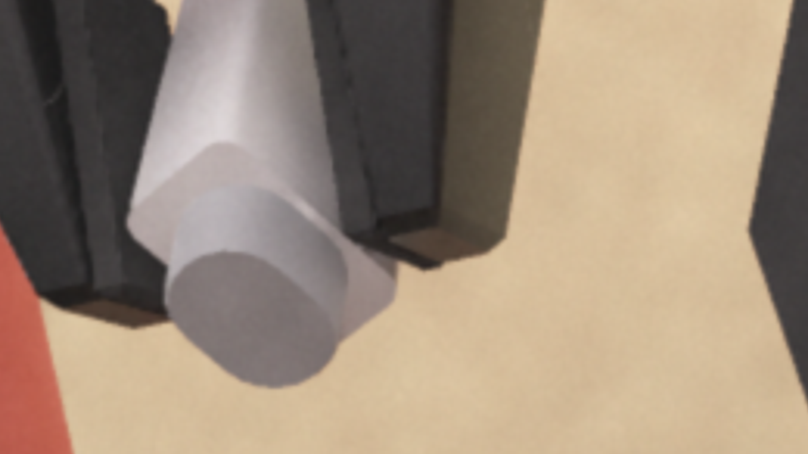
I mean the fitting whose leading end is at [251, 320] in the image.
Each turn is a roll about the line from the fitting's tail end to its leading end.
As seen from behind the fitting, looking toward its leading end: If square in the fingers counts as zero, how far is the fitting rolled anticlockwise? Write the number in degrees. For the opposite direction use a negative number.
-26
